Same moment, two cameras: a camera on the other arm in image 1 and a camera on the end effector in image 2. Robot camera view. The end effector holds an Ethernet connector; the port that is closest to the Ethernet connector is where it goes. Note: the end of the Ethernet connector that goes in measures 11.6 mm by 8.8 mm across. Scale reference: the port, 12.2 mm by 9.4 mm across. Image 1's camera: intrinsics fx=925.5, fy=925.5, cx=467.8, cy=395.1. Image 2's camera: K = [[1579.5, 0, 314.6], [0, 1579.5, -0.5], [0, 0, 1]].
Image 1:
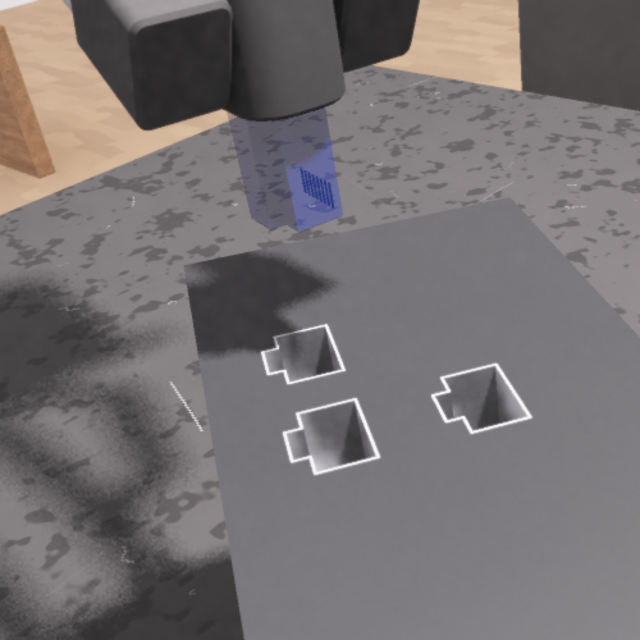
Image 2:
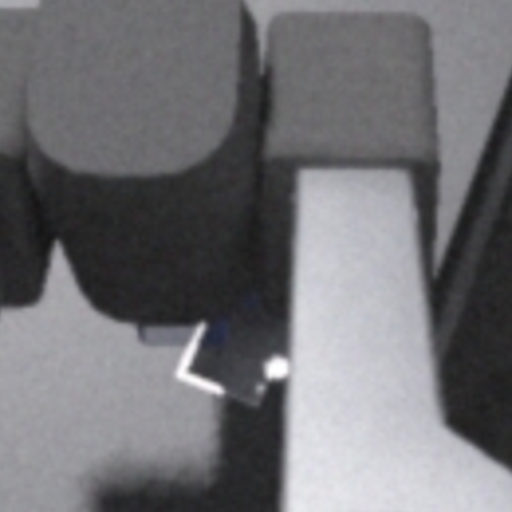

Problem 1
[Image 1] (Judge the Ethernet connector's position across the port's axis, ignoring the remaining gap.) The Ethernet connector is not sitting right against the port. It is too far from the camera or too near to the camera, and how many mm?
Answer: Too far from the camera, by 3.3 mm.

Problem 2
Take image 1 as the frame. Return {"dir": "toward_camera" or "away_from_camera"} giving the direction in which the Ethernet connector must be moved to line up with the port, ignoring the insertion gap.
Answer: {"dir": "toward_camera"}

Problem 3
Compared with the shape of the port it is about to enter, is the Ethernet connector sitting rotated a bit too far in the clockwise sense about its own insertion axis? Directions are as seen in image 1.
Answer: No
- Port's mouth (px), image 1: (308, 353)
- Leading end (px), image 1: (298, 212)
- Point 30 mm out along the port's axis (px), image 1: (264, 145)
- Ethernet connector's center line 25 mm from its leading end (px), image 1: (258, 10)
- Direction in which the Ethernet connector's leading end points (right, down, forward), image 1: [0.07, 0.81, 0.59]
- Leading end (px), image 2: (188, 278)
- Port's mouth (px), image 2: (245, 327)
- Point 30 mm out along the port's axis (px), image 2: (227, 208)
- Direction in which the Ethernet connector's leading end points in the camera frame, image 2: [0.01, 0.48, 0.88]
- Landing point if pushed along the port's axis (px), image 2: (204, 347)
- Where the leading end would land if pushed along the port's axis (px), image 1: (323, 337)
